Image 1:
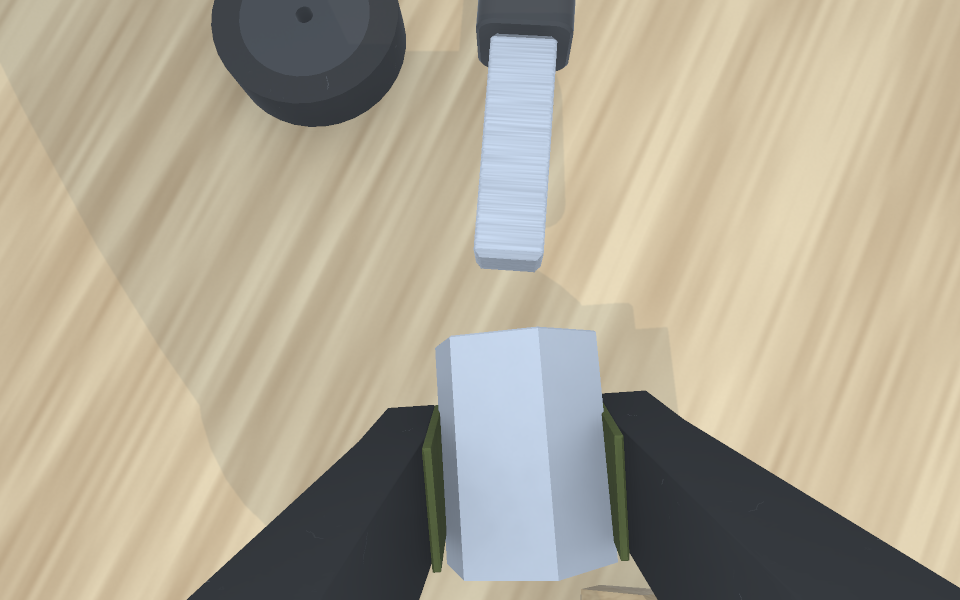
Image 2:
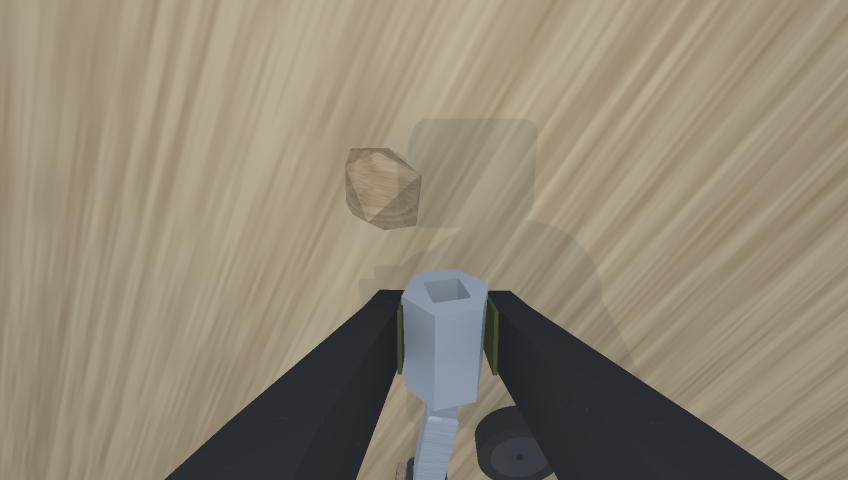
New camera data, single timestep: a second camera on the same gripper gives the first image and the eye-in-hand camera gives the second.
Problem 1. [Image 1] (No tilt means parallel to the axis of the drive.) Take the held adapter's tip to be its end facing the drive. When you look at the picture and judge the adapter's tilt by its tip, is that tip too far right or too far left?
The tip is too far left.
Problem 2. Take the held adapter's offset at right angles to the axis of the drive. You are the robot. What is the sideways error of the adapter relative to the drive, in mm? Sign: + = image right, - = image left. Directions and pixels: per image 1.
+2 mm
